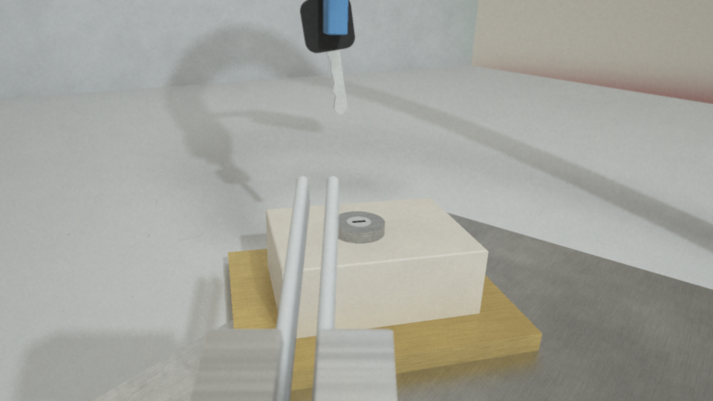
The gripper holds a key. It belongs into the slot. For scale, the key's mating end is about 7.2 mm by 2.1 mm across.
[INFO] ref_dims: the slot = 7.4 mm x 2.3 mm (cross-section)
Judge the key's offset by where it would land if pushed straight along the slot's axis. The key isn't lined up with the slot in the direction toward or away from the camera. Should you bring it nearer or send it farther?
Nearer
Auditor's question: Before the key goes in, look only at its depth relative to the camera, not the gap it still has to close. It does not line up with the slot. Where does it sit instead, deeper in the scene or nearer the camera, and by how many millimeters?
Deeper in the scene, 3.7 mm
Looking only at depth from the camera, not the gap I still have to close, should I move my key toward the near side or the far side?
Toward the near side.
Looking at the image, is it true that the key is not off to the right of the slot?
Yes
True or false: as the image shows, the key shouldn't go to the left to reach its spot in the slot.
True
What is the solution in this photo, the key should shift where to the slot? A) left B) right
B
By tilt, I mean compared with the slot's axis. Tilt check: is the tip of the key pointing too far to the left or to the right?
right
